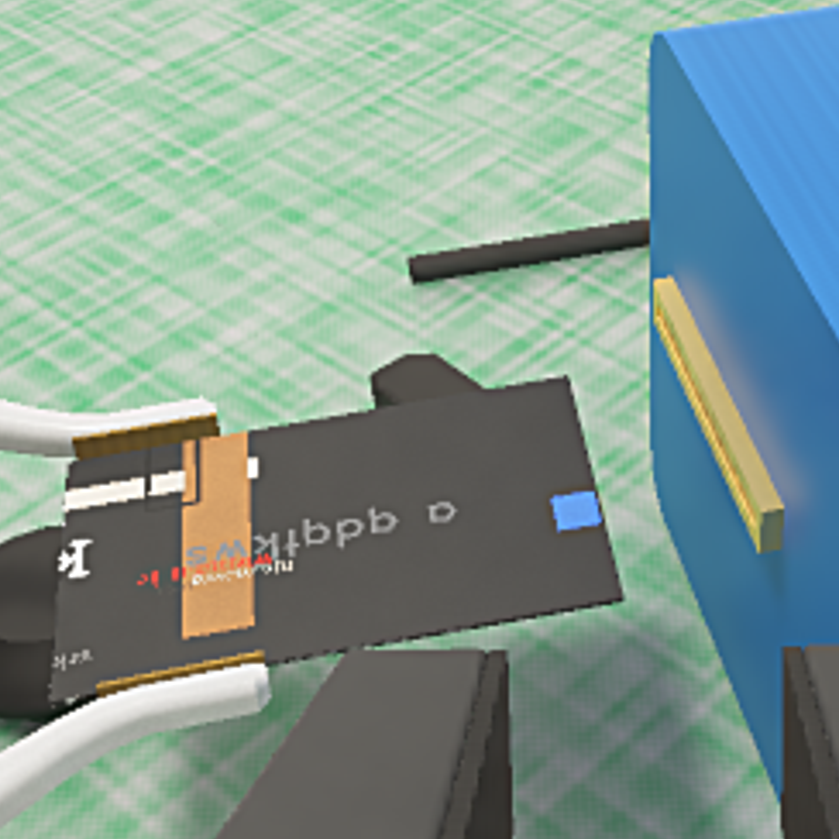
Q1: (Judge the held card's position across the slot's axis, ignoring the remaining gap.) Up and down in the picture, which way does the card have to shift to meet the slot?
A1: Up
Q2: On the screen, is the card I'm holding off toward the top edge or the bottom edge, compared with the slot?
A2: bottom
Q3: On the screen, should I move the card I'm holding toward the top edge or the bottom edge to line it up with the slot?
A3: top
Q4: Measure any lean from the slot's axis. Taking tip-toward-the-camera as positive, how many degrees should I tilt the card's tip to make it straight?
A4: -6 degrees
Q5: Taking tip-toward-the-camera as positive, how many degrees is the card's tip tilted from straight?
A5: 6 degrees
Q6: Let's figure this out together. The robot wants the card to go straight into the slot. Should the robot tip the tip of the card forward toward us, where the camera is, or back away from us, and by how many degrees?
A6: Back away from us, 6 degrees.
